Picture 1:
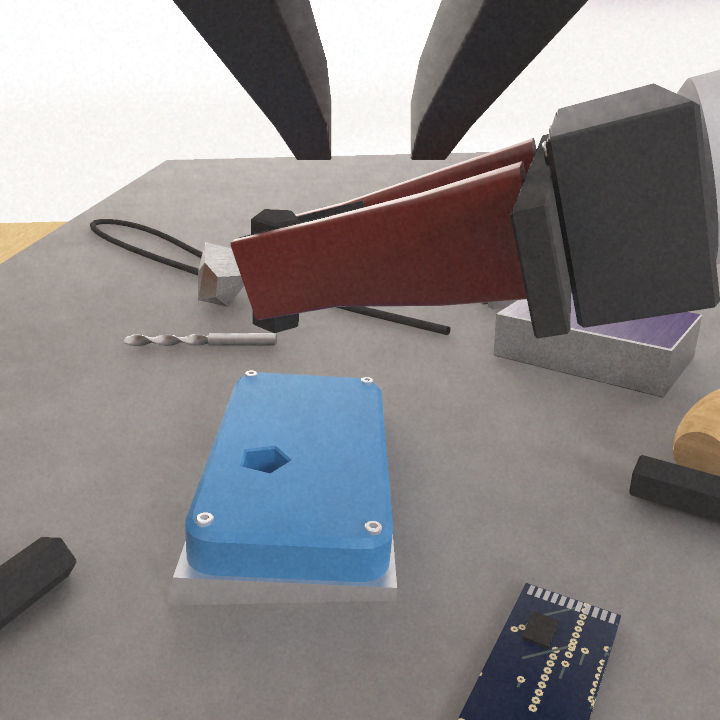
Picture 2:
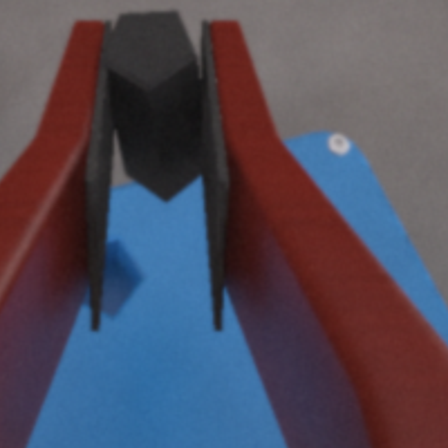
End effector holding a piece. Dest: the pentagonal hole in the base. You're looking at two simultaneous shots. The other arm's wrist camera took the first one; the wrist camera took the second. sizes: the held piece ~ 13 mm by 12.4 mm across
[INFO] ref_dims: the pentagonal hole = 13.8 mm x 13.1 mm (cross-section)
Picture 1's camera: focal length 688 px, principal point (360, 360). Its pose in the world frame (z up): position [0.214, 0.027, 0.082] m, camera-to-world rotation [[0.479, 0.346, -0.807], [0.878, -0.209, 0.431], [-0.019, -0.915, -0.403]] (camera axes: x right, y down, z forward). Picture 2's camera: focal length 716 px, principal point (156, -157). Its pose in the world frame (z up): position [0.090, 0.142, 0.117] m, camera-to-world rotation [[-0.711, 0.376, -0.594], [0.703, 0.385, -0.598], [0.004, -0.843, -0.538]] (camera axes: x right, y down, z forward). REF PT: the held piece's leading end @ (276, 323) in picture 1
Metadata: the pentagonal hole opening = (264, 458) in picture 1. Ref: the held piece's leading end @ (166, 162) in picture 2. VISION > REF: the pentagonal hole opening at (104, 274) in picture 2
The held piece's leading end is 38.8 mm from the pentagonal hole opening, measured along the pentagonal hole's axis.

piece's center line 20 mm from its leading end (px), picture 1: (276, 258)
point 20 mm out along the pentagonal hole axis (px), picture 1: (265, 398)
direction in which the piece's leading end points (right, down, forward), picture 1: [-0.07, 0.86, 0.51]
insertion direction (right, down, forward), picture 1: [-0.07, 0.91, 0.40]
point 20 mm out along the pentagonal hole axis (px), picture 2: (102, 225)
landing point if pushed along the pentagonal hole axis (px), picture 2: (159, 267)
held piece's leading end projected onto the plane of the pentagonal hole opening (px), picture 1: (273, 440)
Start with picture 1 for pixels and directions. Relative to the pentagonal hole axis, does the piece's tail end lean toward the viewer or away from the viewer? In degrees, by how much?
7° toward
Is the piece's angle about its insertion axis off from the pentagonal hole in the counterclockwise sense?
No.
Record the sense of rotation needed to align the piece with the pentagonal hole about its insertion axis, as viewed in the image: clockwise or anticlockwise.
anticlockwise
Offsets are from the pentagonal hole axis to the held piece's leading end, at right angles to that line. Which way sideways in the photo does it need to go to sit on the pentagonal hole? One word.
left
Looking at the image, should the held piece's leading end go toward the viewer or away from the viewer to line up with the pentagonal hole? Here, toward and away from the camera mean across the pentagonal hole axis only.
toward
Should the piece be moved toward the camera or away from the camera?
toward the camera
